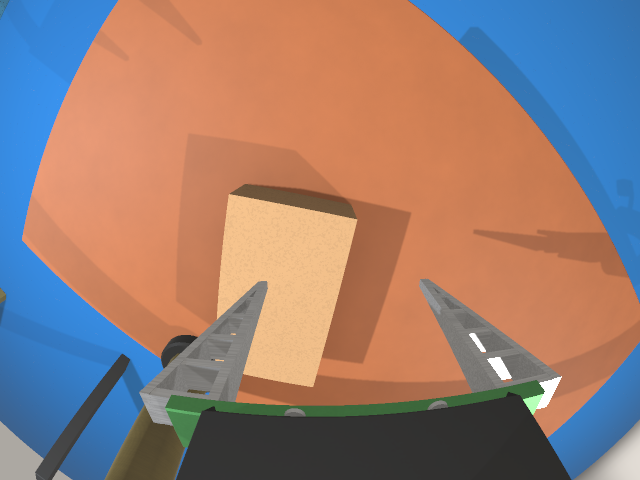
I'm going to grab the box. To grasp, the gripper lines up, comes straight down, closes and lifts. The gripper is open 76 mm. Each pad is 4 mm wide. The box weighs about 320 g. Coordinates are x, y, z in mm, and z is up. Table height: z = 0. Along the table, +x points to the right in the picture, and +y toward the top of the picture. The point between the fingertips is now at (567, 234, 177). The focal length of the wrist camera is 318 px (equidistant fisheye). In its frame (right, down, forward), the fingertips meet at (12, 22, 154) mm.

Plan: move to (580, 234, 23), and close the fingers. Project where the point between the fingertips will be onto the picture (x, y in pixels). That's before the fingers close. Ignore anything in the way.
(347, 211)

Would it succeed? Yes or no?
No

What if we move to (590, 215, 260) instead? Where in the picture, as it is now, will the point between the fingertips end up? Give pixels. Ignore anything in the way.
(427, 447)

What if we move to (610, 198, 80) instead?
(387, 270)

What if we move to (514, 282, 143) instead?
(246, 177)

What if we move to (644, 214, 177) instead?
(478, 312)
